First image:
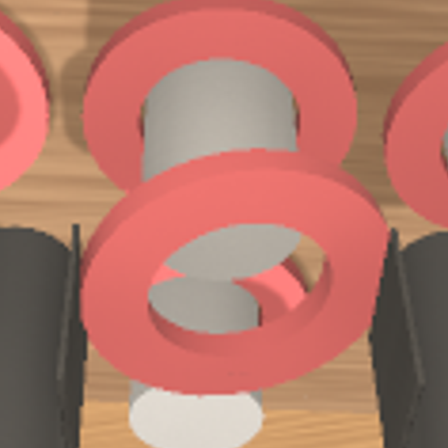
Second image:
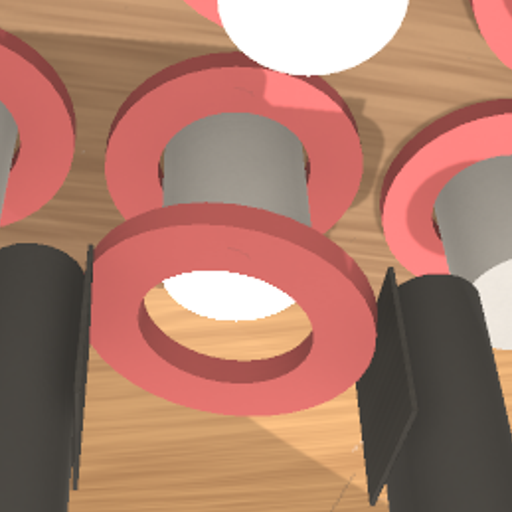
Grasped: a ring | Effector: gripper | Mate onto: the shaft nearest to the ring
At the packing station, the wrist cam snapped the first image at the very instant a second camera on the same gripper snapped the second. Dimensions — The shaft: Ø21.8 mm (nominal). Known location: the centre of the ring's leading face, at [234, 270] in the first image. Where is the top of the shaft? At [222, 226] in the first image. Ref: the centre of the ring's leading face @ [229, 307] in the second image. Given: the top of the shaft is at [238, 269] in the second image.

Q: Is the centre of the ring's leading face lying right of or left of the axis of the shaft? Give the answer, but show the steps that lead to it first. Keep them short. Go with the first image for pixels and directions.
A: Leading end at [234, 270], shaft at [222, 226]
Gap along the axis ≈ 7.6 mm
Pushed straight on, it lands at [233, 228]
Its miss has a component of 10.8 px right
Scale that way ≈ 7.53 px/mm
Offset = 10.8 / 7.53 = 1.4 mm
=> Right
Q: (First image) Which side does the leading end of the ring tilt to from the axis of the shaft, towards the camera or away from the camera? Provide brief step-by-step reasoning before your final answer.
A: If it were straight, the ring would be seen about 48° from end-on
It's seen about 46° from end-on
Its tail end leans 48 - 46 = 2° towards the camera, so its leading end points away from the camera
=> Away
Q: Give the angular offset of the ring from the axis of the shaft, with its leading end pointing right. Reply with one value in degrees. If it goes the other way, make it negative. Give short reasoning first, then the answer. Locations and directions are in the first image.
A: Leading end at [234, 270]
10 mm back along its center line: [249, 328]
If it were straight, that would be at [236, 331]
The difference has a component of 13.1 px right
At about 8.23 px/mm, that's 13.1 / 8.23 = 1.6 mm
Its tail end leans asin(1.6 / 10) = 9° that way, so its leading end points left
=> -9
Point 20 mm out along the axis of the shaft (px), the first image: [225, 345]
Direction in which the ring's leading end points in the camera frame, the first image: [-0.15, -0.67, 0.72]
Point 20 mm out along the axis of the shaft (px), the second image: [242, 383]
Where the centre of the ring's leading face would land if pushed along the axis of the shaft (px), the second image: [228, 266]
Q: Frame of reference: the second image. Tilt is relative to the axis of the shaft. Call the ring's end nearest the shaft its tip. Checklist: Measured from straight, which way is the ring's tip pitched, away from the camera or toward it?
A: The tip is pitched 2° toward the camera.
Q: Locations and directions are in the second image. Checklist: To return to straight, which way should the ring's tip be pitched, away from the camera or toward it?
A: The tip should be pitched 2° away from the camera.
